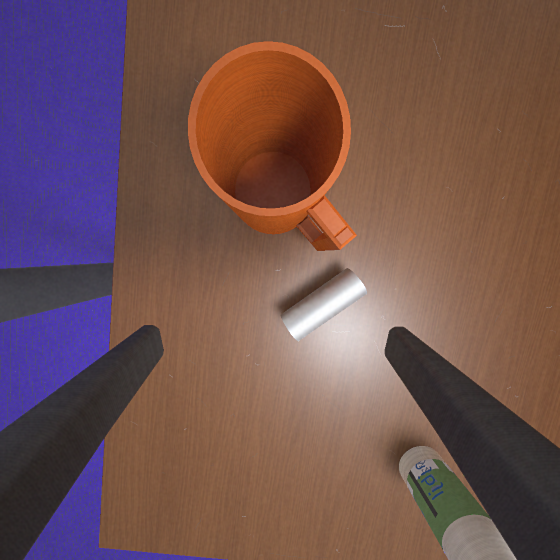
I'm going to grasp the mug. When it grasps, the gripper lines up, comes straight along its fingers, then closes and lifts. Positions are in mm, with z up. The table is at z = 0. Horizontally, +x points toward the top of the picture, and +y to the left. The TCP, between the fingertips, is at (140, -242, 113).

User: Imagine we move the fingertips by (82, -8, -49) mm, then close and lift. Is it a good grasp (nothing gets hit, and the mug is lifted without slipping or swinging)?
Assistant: Yes

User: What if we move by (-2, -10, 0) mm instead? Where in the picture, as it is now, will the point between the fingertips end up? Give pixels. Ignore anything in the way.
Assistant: (296, 344)

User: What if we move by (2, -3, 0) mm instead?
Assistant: (281, 337)

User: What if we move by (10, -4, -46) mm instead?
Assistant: (281, 299)

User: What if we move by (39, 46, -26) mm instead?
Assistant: (192, 255)

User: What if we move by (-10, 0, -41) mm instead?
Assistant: (275, 331)

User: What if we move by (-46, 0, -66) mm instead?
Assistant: (275, 364)

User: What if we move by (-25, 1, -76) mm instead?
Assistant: (274, 333)

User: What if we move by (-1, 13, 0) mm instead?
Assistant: (246, 342)
